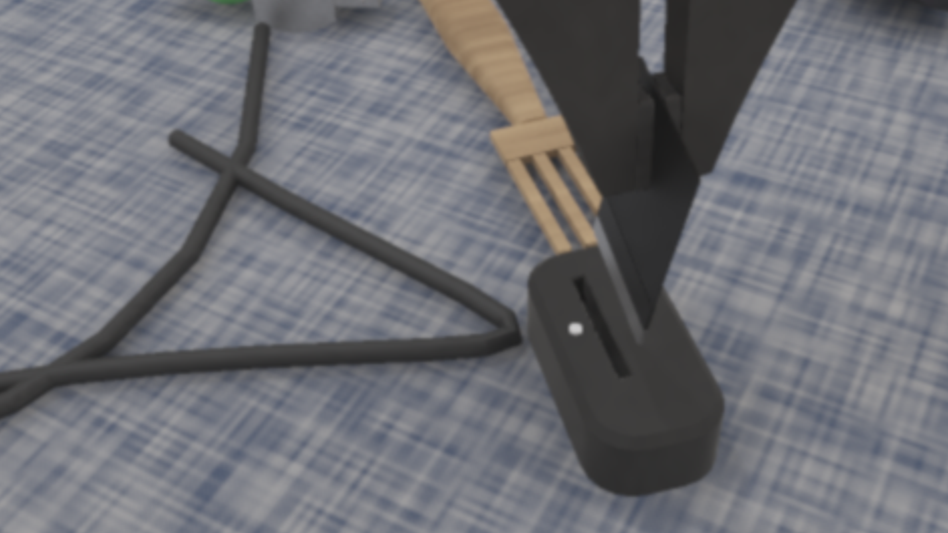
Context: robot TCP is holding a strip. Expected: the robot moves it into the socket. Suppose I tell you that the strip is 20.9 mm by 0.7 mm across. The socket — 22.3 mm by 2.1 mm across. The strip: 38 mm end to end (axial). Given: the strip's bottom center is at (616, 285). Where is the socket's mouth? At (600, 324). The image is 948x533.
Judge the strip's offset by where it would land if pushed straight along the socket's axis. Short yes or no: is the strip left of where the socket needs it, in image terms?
No
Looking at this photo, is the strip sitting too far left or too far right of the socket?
It's sitting too far right.
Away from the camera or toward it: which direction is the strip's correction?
Away from the camera.
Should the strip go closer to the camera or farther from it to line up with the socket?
Farther
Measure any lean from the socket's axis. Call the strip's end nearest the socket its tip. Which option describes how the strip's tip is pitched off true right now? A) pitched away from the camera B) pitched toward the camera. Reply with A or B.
A
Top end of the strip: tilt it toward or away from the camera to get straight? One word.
away
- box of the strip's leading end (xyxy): [593, 230, 642, 344]
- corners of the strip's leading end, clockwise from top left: (593, 231), (597, 230), (642, 343), (637, 344)
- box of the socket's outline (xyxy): [571, 275, 632, 377]
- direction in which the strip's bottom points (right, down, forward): [-0.04, 0.61, 0.79]
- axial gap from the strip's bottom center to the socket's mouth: 12 mm
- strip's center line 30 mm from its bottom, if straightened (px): (627, 124)
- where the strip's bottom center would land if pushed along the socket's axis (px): (613, 341)
